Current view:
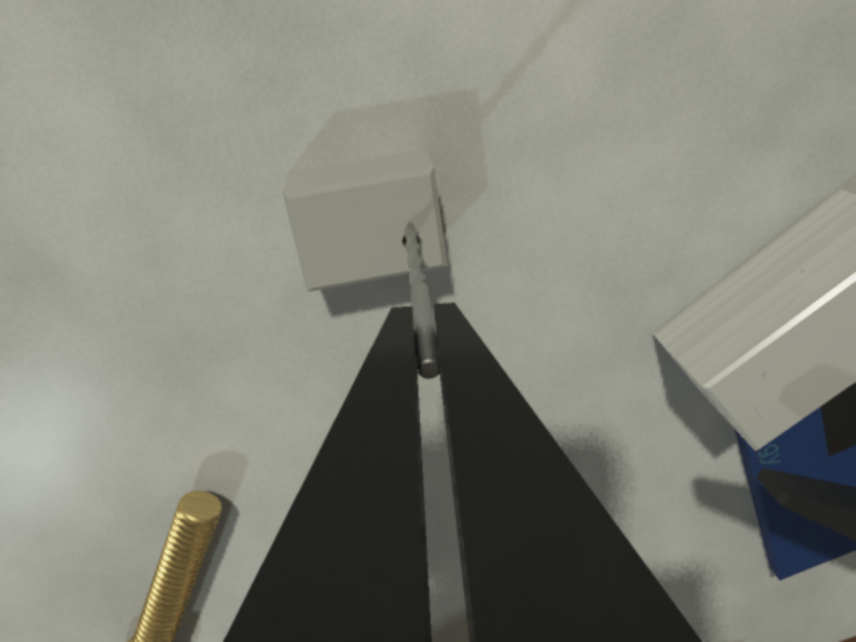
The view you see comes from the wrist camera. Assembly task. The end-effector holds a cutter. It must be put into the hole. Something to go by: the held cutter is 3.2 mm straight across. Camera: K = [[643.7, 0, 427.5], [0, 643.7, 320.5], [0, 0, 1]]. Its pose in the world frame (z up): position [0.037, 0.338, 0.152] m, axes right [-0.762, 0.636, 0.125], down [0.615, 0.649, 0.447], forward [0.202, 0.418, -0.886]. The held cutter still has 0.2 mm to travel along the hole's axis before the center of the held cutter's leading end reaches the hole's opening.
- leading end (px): x=411, y=228
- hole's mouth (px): x=411, y=240
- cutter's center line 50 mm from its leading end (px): x=425, y=338
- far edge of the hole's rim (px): x=413, y=248
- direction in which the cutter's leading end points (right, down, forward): [-0.06, -0.45, 0.89]
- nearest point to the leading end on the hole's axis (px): x=411, y=241
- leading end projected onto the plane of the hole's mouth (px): x=411, y=228
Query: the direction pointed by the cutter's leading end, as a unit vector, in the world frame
[-0.05, 0.04, -1.00]
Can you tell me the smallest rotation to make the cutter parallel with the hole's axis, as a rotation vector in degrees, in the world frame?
[-2, -3, 0]
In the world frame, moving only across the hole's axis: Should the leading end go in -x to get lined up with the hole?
no
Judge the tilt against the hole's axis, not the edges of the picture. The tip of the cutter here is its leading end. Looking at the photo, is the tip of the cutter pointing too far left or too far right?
It's pointing too far right.
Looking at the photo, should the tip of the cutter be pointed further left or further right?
It should be pointed further left.
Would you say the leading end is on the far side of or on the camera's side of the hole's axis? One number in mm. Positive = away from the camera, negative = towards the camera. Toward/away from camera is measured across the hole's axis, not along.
-2.8
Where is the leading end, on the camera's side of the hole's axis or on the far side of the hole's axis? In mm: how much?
camera's side, 2.8 mm
